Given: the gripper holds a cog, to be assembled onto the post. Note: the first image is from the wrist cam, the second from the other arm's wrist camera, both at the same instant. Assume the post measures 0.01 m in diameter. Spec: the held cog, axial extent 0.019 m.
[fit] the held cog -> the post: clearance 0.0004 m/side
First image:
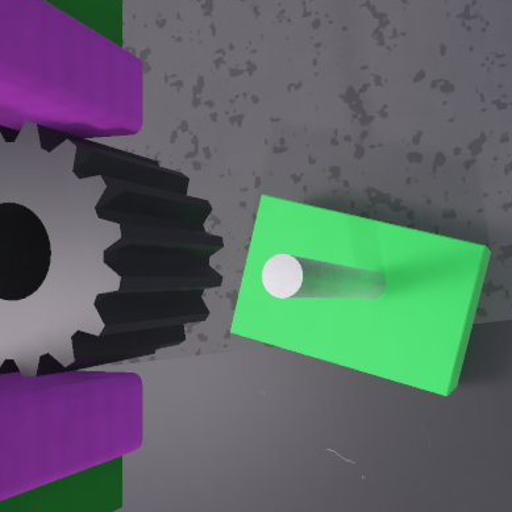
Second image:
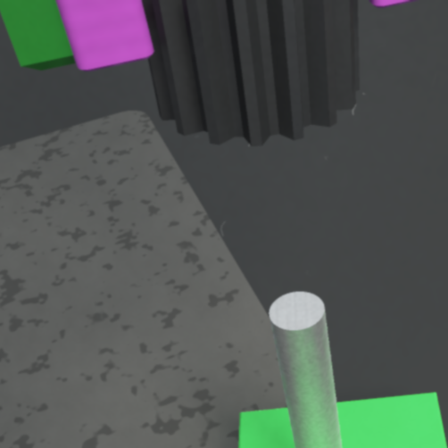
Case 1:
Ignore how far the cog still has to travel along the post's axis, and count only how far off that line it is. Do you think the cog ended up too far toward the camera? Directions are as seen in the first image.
No
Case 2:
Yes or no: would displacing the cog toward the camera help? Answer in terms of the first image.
Yes
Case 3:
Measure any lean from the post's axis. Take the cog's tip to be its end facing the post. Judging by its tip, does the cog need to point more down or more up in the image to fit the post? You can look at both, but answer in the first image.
down
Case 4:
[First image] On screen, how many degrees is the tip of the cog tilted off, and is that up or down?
3°, up
